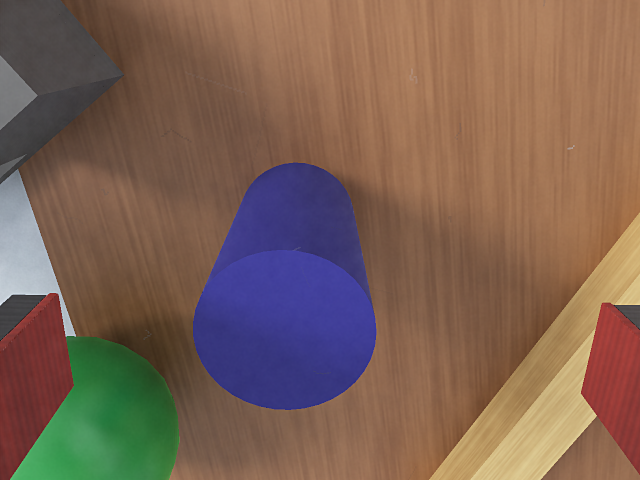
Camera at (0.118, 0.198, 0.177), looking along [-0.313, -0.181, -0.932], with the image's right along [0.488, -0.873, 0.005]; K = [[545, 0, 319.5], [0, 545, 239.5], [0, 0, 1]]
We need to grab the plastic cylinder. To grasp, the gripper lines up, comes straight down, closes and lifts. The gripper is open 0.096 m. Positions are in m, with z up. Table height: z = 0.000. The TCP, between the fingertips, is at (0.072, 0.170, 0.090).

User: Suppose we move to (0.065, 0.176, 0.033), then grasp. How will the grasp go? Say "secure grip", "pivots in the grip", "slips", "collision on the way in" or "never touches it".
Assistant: secure grip

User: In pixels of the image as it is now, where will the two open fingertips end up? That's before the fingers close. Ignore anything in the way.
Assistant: (122, 241) and (460, 247)

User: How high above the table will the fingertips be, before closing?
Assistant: 0.033 m
